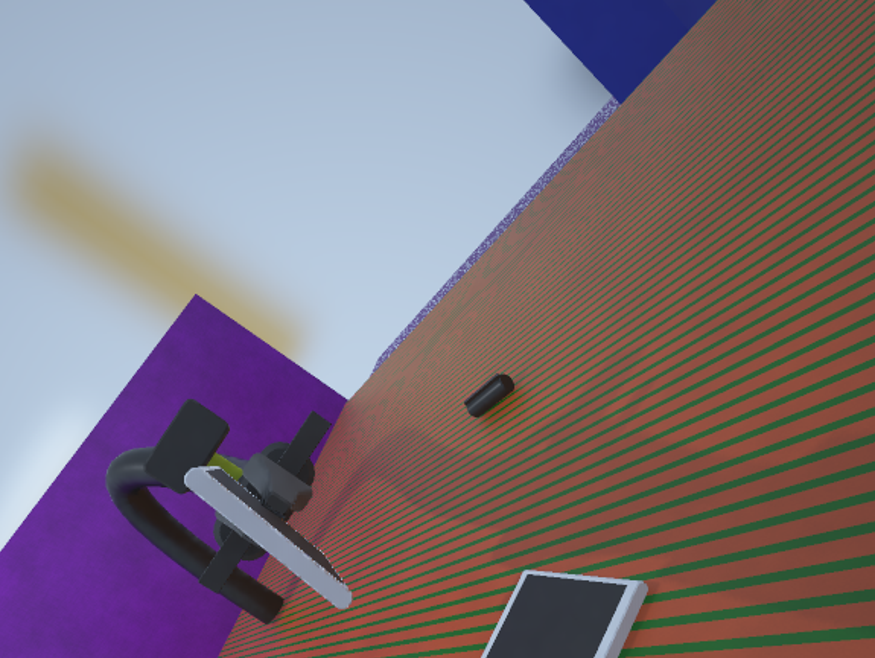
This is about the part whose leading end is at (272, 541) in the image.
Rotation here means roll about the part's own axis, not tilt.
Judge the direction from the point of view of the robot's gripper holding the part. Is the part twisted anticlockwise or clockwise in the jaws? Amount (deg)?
Anticlockwise, 6°

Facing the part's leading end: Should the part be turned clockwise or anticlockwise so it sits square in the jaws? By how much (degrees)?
Anticlockwise, 6°

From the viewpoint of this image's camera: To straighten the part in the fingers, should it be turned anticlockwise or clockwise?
Anticlockwise
